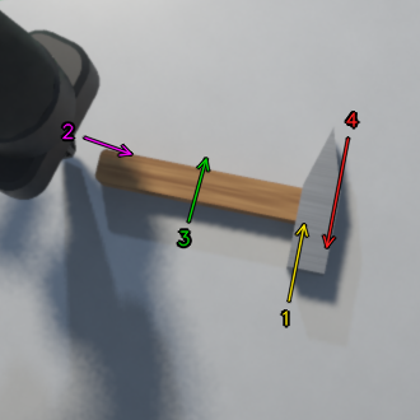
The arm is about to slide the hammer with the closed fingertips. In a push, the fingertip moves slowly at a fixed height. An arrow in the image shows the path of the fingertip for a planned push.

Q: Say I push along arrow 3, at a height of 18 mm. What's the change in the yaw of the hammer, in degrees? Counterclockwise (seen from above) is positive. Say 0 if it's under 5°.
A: -22
